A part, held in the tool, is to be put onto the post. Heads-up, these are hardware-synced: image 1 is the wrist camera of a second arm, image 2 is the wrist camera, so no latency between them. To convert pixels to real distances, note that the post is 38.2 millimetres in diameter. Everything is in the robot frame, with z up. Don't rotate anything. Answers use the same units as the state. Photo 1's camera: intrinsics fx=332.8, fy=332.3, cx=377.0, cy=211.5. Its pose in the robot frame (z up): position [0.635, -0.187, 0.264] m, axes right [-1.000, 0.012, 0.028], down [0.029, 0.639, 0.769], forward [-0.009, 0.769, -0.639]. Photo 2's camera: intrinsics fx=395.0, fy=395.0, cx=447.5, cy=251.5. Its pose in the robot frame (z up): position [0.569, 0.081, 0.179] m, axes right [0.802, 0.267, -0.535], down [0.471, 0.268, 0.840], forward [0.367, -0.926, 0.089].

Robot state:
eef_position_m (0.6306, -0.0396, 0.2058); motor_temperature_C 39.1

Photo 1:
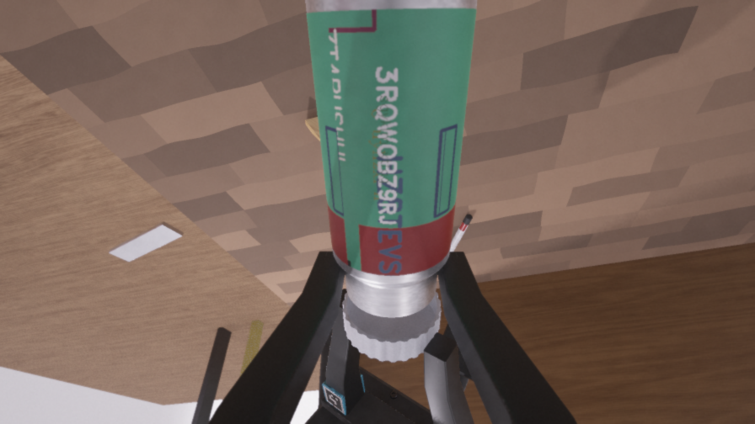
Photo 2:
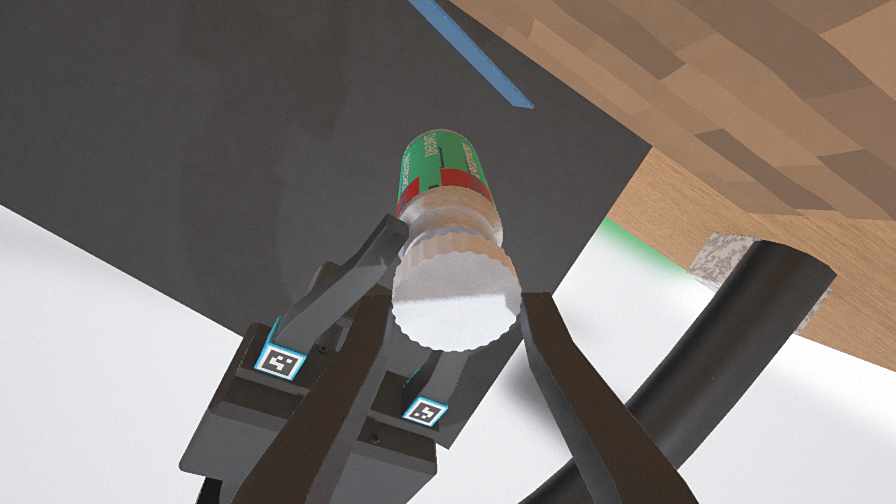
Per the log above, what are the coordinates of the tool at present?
(0.6306, -0.0396, 0.2058)

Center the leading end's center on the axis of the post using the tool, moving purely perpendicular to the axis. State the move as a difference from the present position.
(0.0003, -0.0001, 0.0004)
